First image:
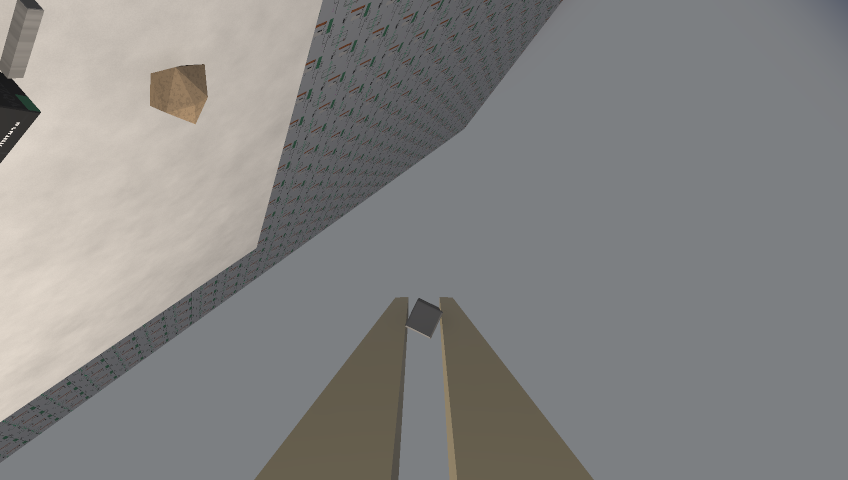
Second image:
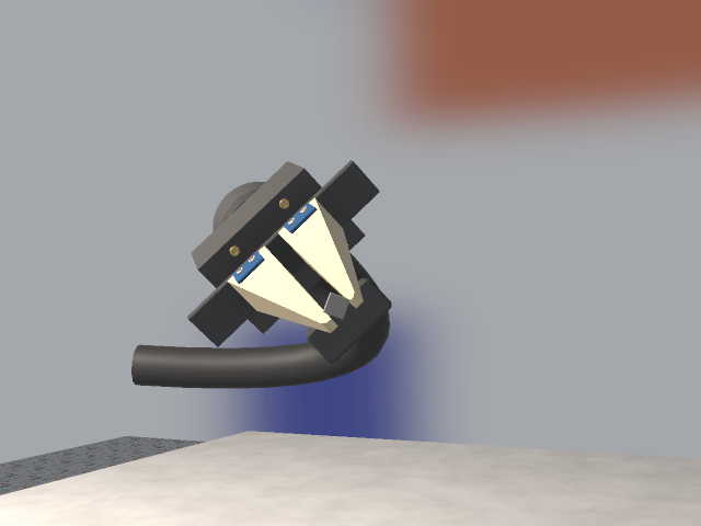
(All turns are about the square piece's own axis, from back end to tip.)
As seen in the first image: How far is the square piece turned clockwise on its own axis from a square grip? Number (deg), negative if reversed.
26
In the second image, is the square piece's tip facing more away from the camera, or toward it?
Toward
